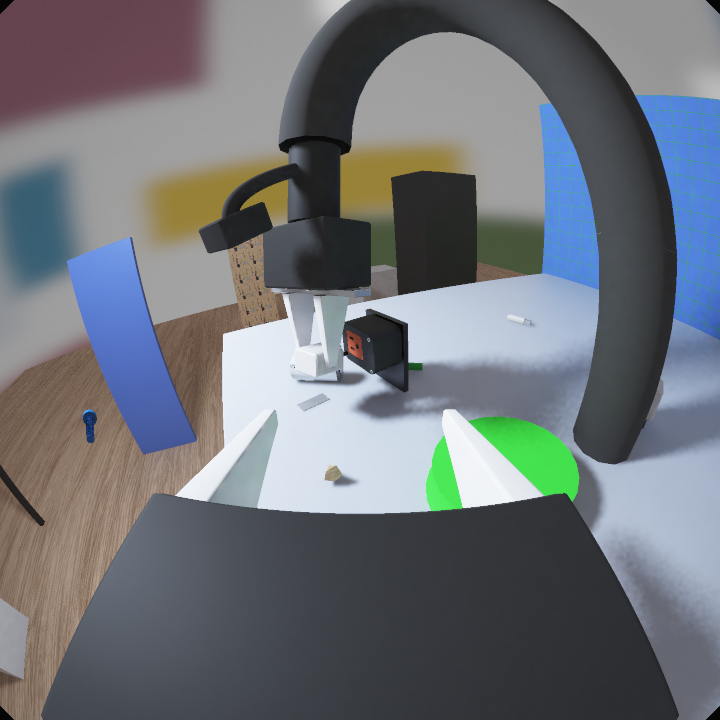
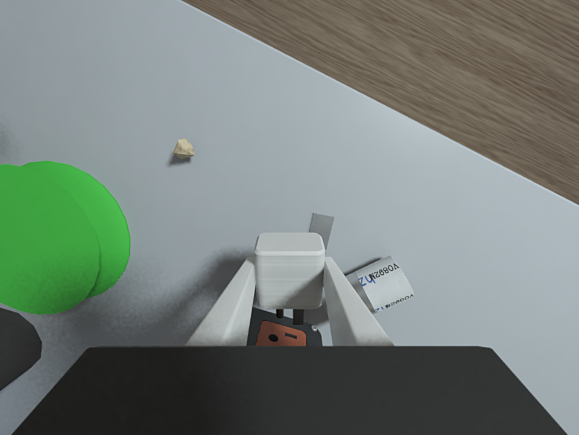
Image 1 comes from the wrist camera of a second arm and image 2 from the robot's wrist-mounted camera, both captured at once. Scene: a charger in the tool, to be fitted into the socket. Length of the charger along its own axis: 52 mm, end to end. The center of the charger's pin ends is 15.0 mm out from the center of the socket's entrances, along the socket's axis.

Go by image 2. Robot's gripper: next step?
Tilt the charger's back end 13.4° right and 12.8° farther from the camera, pivoting on its tip. Turn it 4.7° clockwise, as seen from its back end. Move the charger 3.7 mm closer to the camera. Then slide it straight in.
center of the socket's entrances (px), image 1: [354, 344]
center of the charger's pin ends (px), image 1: [342, 351]
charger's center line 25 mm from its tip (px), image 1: [325, 356]
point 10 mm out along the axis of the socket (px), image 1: [346, 347]
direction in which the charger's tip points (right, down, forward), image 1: [0.67, -0.22, 0.71]
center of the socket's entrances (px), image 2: [282, 340]
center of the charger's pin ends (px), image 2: [289, 316]
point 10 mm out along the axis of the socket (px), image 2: [286, 326]
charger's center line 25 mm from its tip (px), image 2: [289, 283]
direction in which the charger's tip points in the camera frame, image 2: [0.00, 0.92, 0.38]
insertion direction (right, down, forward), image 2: [-0.27, 0.94, 0.22]
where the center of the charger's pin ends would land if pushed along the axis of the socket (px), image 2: [283, 336]
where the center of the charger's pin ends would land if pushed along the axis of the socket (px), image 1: [354, 347]
